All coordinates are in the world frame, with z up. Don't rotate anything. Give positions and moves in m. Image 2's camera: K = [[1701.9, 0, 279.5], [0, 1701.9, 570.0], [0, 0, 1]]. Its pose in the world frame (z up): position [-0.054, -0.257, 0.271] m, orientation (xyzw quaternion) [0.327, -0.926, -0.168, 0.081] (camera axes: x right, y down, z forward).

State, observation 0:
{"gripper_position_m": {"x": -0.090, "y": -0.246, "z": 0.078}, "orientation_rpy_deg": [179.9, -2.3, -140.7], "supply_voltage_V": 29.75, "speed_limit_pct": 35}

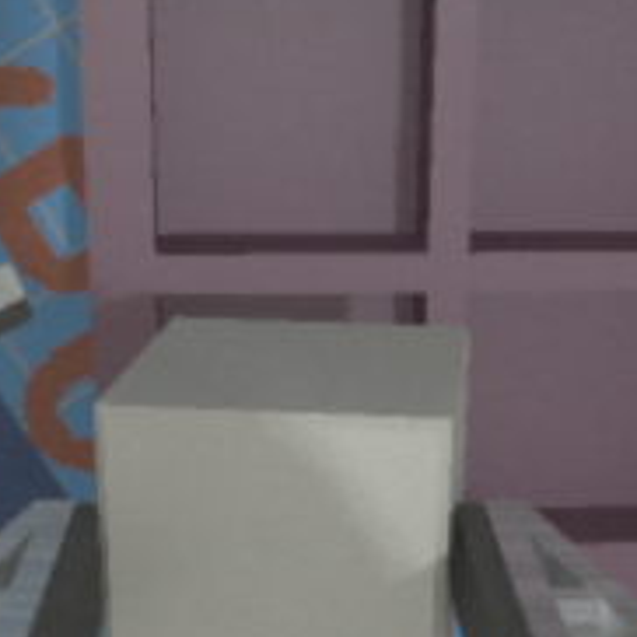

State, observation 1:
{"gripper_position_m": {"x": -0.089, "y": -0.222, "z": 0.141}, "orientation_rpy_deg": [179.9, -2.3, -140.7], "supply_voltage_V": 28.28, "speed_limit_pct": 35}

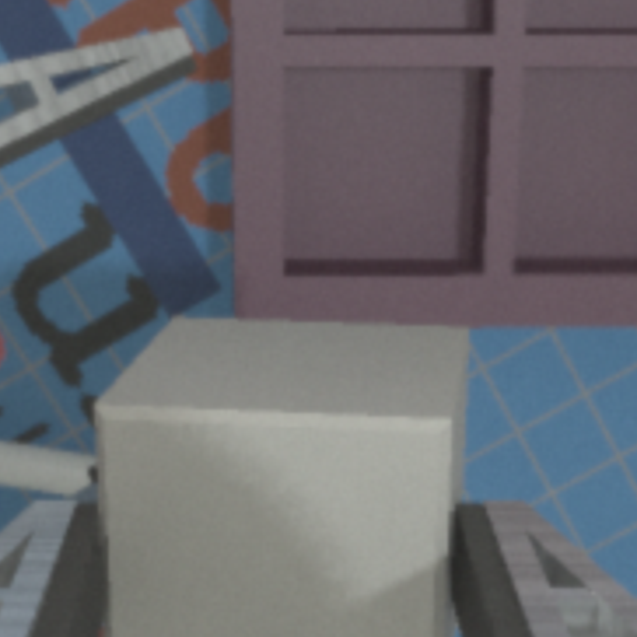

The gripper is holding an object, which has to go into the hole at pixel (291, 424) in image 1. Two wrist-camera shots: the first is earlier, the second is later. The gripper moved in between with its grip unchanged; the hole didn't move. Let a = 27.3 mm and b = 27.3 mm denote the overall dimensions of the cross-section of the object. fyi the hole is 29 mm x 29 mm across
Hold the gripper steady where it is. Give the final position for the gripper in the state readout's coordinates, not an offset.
{"x": -0.089, "y": -0.222, "z": 0.141}
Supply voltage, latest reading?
28.28 V
